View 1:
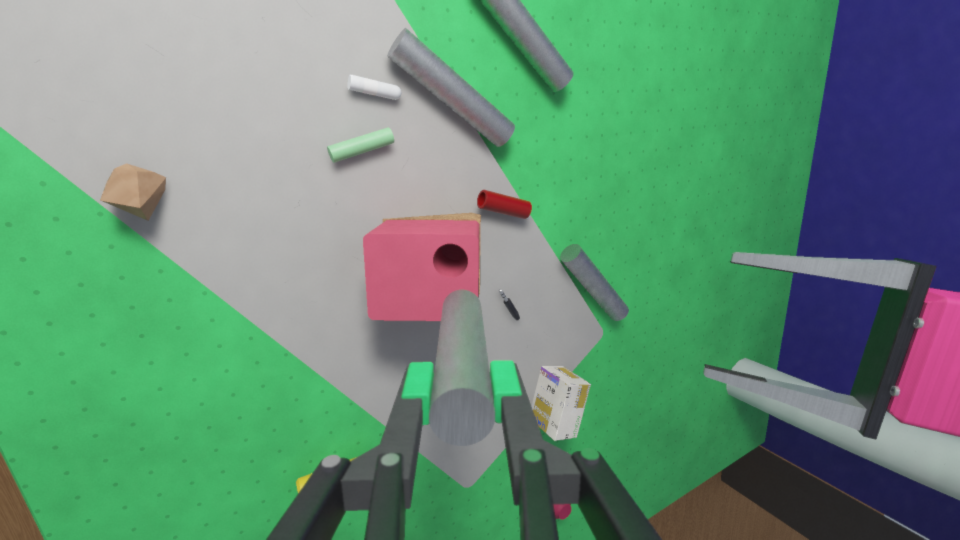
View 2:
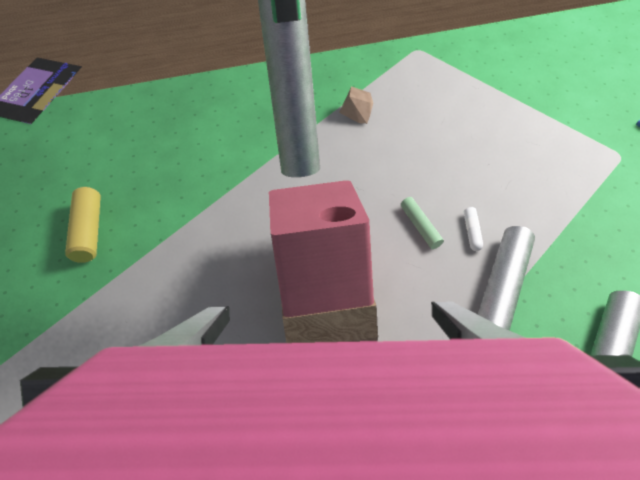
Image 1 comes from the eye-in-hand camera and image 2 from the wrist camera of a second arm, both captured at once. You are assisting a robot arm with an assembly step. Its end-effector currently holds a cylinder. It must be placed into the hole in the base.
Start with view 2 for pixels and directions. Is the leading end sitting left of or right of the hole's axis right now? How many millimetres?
18.4 mm left

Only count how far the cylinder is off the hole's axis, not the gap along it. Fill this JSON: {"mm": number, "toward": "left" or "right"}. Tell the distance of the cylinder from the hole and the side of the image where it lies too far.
{"mm": 18.4, "toward": "left"}

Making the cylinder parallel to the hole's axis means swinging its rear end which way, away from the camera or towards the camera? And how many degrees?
3° away

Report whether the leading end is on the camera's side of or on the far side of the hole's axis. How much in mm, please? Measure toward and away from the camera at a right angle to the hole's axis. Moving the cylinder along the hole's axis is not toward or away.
10.2 mm to the camera's side

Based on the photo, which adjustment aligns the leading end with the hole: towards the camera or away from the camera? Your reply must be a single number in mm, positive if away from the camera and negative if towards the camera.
10.2

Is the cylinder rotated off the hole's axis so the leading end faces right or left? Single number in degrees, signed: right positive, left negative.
0
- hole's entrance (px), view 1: (450, 260)
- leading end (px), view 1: (461, 307)
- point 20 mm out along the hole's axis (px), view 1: (447, 269)
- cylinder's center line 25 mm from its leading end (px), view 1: (461, 324)
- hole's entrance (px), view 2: (337, 213)
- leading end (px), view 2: (300, 169)
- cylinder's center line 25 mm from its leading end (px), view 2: (295, 125)
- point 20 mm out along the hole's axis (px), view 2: (334, 182)
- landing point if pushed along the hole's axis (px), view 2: (307, 224)
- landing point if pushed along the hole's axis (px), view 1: (464, 289)
